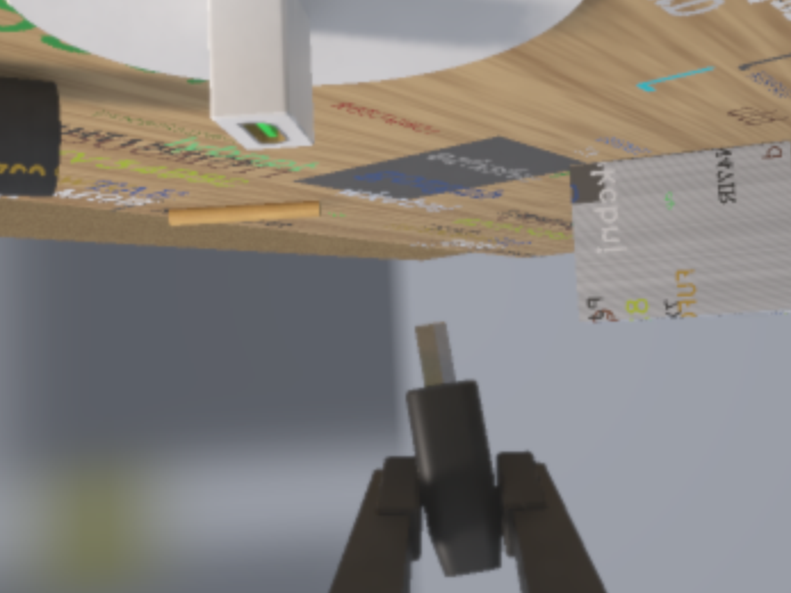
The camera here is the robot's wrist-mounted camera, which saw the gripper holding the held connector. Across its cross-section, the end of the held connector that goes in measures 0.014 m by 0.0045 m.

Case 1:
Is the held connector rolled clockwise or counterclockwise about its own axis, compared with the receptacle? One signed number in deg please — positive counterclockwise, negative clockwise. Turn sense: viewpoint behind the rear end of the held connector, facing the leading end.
-2

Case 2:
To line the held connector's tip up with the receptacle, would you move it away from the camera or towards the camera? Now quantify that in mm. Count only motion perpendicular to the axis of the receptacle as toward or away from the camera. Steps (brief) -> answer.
Leading end at (431, 328), receptacle at (266, 133)
Gap along the axis ≈ 35.0 mm
Pushed straight in, it lands at (419, 98)
Its miss has a component of 30.2 px towards the camera
Scale that way ≈ 1.65 px/mm
Offset = 30.2 / 1.65 = 18.3 mm
=> Away, 18.3 mm

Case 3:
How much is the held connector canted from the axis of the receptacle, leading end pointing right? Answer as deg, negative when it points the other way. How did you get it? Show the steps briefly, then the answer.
Leading end at (431, 328)
30 mm back along its center line: (467, 534)
If it were straight, that would be at (441, 534)
The difference has a component of 23.1 px right
At about 6.91 px/mm, that's 23.1 / 6.91 = 3.3 mm
Its rear end leans asin(3.3 / 30) = 6° that way, so its leading end points left
=> -6

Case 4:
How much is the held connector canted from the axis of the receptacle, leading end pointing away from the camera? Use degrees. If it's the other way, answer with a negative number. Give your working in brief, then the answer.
If it were straight, the held connector would be seen about 88° from end-on
It's seen about 82° from end-on
Its rear end leans 88 - 82 = 6° towards the camera, so its leading end points away from the camera
=> 6
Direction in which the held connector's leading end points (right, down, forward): [-0.17, -0.97, 0.19]
